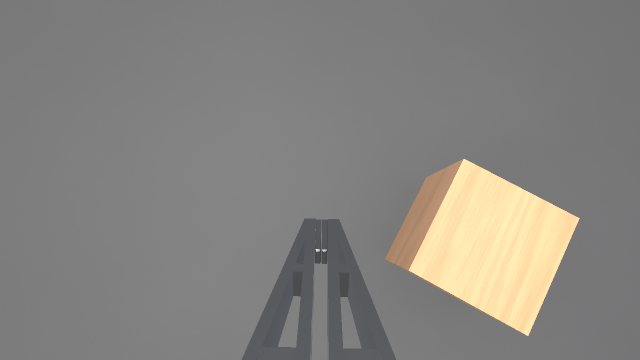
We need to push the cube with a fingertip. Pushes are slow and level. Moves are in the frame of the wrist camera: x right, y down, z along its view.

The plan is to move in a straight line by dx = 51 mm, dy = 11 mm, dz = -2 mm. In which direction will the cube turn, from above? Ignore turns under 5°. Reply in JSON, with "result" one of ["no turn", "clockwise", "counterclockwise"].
{"result": "counterclockwise"}

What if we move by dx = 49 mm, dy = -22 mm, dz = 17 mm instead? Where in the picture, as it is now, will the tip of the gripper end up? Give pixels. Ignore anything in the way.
(447, 163)
